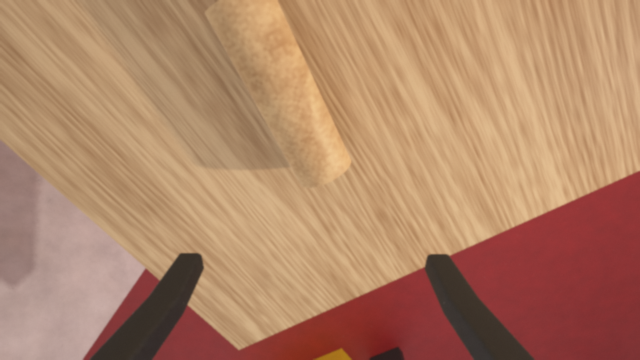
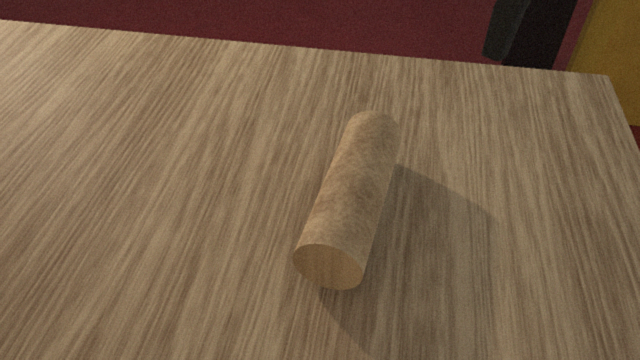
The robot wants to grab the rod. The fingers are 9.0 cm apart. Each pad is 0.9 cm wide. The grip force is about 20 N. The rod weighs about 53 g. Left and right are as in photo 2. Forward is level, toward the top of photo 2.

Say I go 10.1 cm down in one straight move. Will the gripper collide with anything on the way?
Yes
